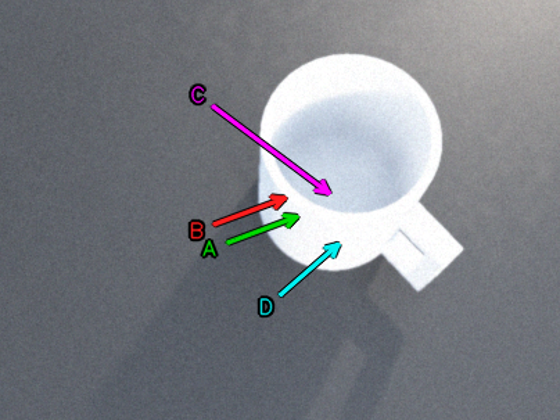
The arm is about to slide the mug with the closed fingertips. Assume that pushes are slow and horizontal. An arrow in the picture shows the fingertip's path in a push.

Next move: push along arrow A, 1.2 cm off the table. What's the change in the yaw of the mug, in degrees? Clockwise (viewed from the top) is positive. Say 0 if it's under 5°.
0
